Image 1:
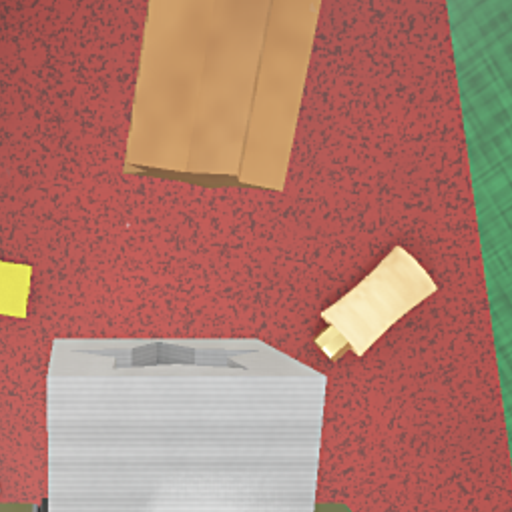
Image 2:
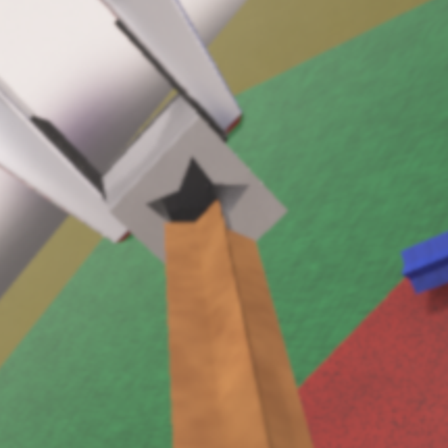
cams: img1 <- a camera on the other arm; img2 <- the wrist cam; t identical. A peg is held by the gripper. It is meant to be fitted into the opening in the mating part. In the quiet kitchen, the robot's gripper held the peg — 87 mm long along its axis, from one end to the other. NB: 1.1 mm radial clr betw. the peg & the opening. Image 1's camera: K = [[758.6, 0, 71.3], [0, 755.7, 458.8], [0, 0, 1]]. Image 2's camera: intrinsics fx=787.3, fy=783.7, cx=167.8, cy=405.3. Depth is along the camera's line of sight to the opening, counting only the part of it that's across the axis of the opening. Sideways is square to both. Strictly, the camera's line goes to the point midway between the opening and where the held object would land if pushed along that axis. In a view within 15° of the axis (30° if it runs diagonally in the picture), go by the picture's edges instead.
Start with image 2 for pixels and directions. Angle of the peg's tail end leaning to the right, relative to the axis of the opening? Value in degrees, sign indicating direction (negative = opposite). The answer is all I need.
-7
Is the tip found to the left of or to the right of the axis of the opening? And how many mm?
Left, 1.9 mm
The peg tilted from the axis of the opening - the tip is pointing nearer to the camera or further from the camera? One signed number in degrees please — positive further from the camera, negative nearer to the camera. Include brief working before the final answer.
Tip at [206, 245]
50 mm back along its center line: [229, 398]
If it were straight, that would be at [267, 364]
The difference has a component of 14.2 px further from the camera
At about 6.65 px/mm, that's 14.2 / 6.65 = 2.1 mm
Its tail end leans asin(2.1 / 50) = 2° that way, so its tip points nearer to the camera
Answer: -2
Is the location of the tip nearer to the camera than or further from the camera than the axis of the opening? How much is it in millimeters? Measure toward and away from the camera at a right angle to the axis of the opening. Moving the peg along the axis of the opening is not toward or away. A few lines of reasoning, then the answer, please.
Image 2: tip at [206, 245], opening at [199, 211]
Image 1: tip at [195, 178], opening at [168, 355]
Let g be the gap along the axis, d the offset away from image 2's camera, and s the offset to the right in image 2
s ≈ -1.9 mm
In image 2 it looks 6.0 mm out along the axis: 0.3 g + 0.95 d + 0.02 s = 6.0
In image 1 it looks 17.8 mm out along the axis: 0.99 g + 0.14 d + 0.02 s = 17.8
Solving: g = 17.9 mm, d = 0.7 mm
Answer: Further, 0.7 mm
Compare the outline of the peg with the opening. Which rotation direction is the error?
Clockwise
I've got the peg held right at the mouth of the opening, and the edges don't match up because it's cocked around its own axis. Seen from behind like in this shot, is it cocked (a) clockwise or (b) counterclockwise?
a
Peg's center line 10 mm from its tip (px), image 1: [213, 71]
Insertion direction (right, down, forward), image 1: [0.00, 0.96, 0.28]
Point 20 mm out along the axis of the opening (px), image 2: [215, 240]
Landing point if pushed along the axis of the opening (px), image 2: [192, 218]
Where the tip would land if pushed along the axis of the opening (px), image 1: [187, 354]
